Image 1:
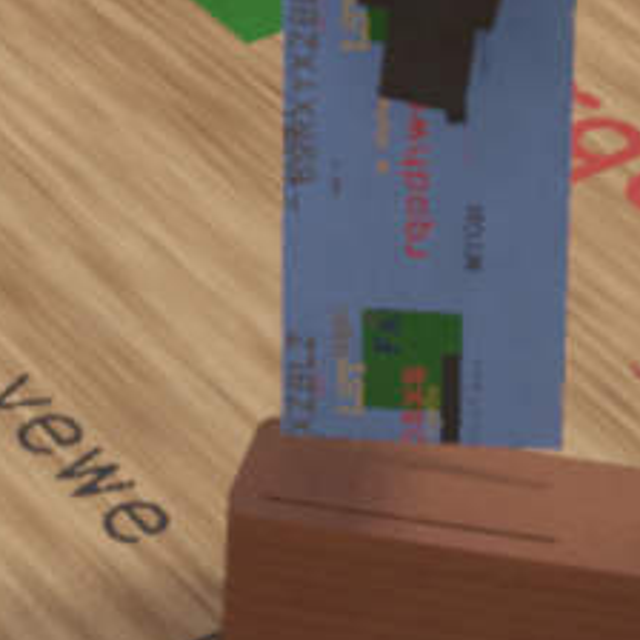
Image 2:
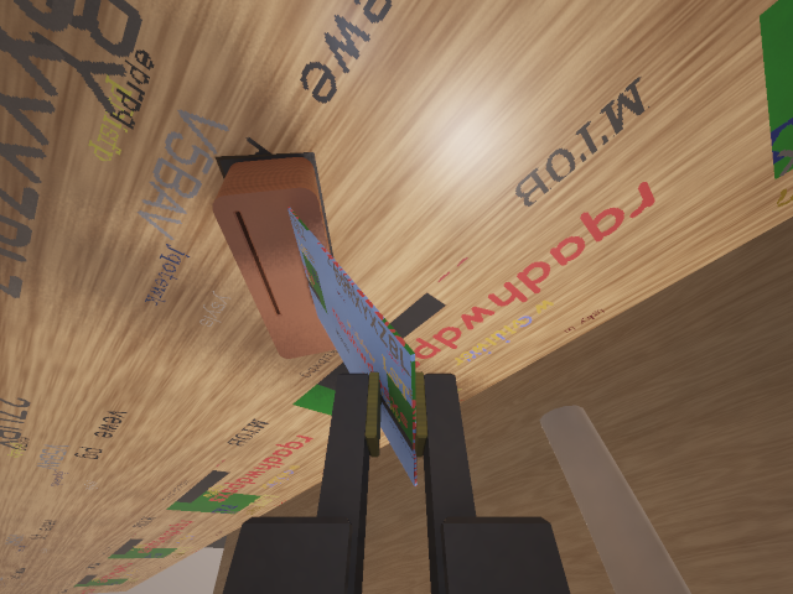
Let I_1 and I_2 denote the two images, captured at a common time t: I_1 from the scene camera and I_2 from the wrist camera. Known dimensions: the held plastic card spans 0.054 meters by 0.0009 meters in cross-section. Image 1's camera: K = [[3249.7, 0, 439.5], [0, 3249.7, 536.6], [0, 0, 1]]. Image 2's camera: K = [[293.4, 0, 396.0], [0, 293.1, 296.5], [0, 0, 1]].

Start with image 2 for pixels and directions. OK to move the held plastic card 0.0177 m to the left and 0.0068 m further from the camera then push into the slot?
Not yet. Tilt the held plastic card's rear end 14 degrees to the left and 10 degrees further from the camera, pivoting on its tip. Then make that move, and slide it straight in.
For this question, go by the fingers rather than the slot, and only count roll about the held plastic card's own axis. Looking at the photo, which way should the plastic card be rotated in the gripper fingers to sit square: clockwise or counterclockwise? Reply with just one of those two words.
clockwise
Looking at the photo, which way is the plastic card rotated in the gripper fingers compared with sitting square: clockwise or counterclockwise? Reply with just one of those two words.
counterclockwise
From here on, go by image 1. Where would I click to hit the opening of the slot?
[408, 517]
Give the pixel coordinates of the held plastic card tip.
[421, 442]
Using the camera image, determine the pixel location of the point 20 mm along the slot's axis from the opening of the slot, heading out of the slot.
[415, 424]
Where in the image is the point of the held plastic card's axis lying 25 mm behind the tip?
[423, 313]
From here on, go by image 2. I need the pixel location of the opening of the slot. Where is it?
[261, 271]
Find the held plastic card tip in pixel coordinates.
[305, 268]
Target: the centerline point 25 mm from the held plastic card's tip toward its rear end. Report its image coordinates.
[324, 298]
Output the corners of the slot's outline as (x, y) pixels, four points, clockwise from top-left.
[235, 214], [240, 214], [279, 313], [276, 314]
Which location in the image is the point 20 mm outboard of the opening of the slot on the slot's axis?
[256, 302]
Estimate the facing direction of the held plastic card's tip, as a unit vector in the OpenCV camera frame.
[-0.50, -0.50, 0.70]
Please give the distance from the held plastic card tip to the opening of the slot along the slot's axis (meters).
0.0049
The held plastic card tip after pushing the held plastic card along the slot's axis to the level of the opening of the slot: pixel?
[305, 262]
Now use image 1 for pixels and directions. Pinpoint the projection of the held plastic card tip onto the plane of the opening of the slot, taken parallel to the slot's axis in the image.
[419, 464]
